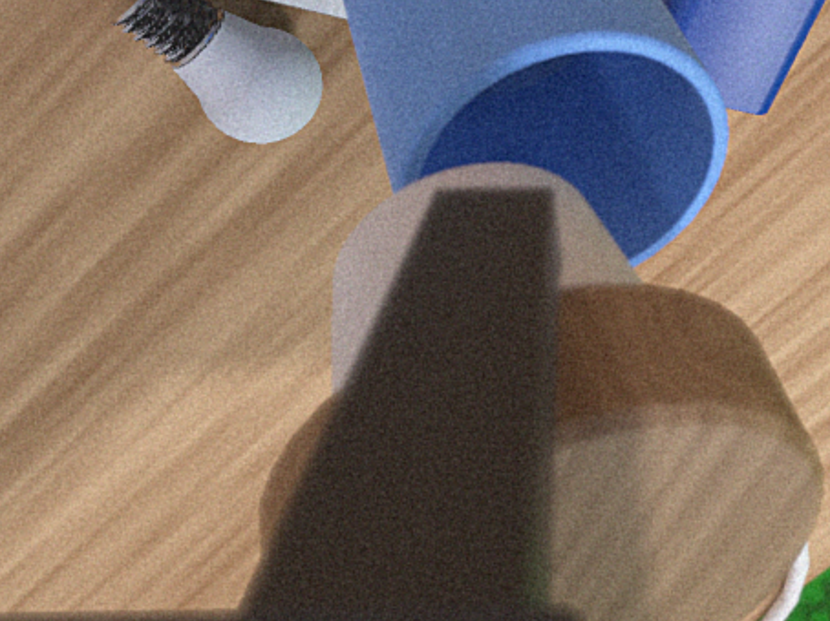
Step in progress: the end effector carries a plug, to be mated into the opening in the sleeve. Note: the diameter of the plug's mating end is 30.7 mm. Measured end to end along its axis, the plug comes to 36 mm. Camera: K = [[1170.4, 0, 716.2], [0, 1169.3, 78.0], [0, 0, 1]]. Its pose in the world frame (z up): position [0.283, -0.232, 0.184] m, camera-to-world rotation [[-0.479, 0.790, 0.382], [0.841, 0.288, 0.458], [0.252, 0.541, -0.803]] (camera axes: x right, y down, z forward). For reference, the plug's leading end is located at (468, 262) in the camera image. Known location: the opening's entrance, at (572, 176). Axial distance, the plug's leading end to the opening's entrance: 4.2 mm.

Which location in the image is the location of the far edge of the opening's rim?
(603, 273)

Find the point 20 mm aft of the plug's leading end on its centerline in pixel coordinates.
(521, 428)

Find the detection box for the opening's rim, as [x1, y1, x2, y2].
[416, 50, 713, 288]

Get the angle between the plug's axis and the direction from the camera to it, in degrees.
48

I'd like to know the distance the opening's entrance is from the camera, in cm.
12.0 cm

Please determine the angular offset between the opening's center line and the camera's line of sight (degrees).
44

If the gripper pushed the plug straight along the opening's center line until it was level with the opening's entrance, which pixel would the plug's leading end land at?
(459, 233)

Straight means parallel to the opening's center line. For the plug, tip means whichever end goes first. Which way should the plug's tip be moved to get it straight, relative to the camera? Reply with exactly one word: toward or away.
away

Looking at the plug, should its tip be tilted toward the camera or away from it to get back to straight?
away

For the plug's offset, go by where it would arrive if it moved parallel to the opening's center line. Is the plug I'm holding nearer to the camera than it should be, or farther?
It's farther than it should be.

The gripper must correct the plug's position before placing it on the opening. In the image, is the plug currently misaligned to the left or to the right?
To the left

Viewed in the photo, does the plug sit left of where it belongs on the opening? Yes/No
Yes

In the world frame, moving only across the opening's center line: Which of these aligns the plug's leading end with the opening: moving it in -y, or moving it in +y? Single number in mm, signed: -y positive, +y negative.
-8

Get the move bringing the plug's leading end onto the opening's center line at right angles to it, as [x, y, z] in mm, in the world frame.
[-9.3, 8.3, -1.2]

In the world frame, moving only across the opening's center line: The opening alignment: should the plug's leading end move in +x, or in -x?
-x

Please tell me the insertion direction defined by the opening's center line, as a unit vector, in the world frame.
[0.00, -0.14, -0.99]
